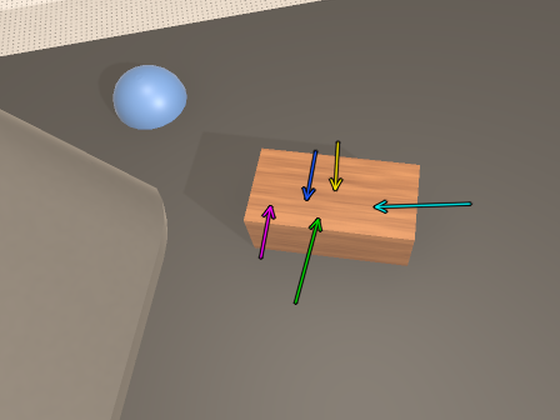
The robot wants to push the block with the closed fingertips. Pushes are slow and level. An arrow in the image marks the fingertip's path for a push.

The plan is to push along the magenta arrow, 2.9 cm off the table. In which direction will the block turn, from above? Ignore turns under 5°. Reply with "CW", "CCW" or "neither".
CW
